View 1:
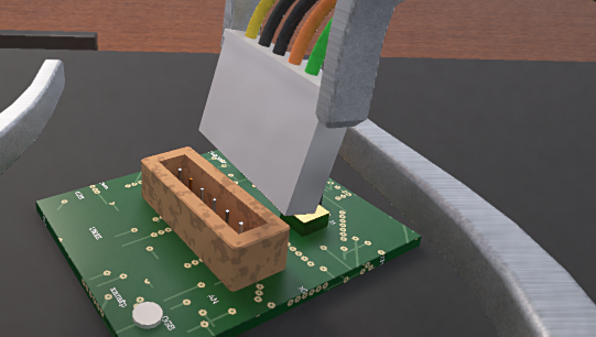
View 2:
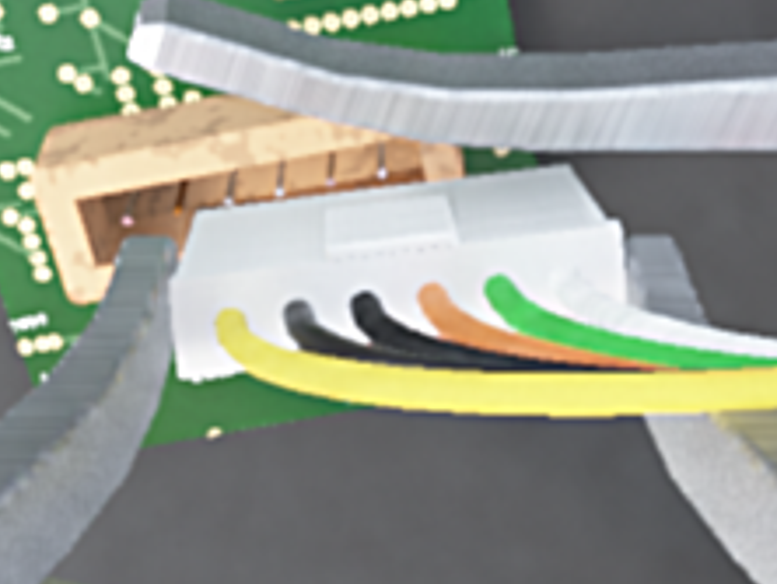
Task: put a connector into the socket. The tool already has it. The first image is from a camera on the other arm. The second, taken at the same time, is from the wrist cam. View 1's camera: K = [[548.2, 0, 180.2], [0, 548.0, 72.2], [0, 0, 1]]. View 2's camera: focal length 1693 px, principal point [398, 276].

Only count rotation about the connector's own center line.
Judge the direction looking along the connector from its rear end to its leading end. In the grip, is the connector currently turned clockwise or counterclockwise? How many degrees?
7 degrees counterclockwise
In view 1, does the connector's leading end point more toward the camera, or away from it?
away
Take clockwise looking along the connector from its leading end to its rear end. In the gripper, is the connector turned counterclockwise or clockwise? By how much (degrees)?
7 degrees clockwise
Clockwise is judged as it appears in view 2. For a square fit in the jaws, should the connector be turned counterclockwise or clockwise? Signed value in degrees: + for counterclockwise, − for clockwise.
-7
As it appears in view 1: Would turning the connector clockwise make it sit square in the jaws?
yes
